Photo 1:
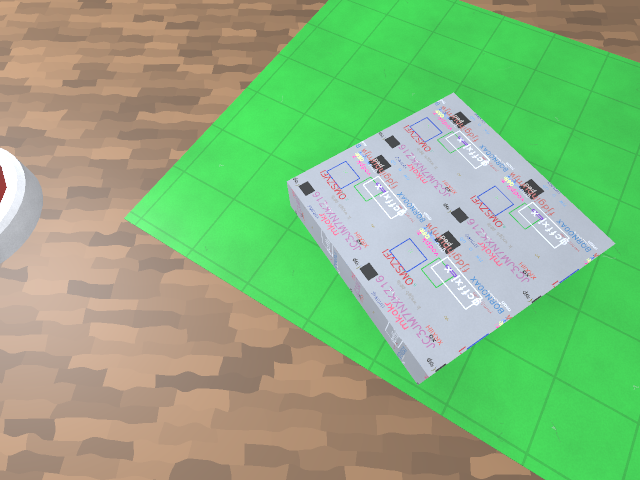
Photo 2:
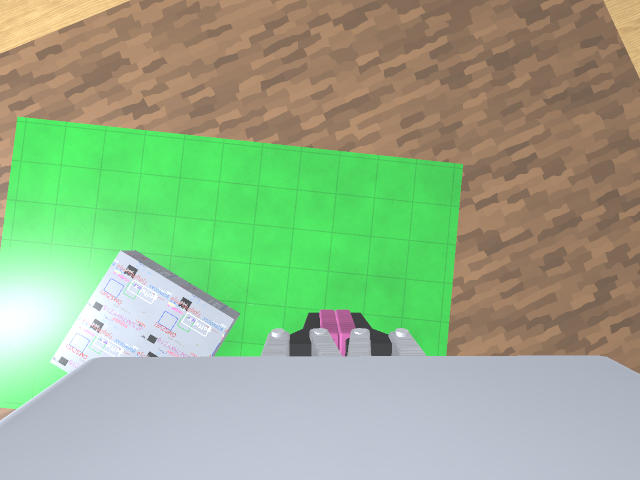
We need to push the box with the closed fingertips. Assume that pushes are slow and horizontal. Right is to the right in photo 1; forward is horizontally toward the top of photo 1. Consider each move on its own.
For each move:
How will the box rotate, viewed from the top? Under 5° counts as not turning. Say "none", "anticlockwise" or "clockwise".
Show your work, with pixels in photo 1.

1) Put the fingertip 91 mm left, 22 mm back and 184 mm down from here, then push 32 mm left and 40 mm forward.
Center of mass: (437, 222)
Path: (622, 307) to (541, 239)
Looking along the push, its line passes 37 mm right of the center of mass.
Pushing on the right turns it counterclockwise.
Answer: anticlockwise

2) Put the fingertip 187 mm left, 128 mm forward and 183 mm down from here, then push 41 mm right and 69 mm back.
Center of mass: (437, 222)
Path: (410, 94) to (488, 178)
Looking along the push, its line passes 43 mm left of the center of mass.
Pushing on the left turns it clockwise.
Answer: clockwise

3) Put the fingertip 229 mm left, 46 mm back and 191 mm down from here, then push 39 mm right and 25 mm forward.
Center of mass: (437, 222)
Path: (358, 358) to (428, 311)
Looking along the push, its line passes 38 mm right of the center of mass.
Pushing on the right turns it counterclockwise.
Answer: anticlockwise

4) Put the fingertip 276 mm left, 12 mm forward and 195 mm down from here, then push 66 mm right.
Center of mass: (437, 222)
Path: (273, 258) to (386, 257)
Looking along the push, its line passes 18 mm right of the center of mass.
Pushing on the right turns it counterclockwise.
Answer: anticlockwise
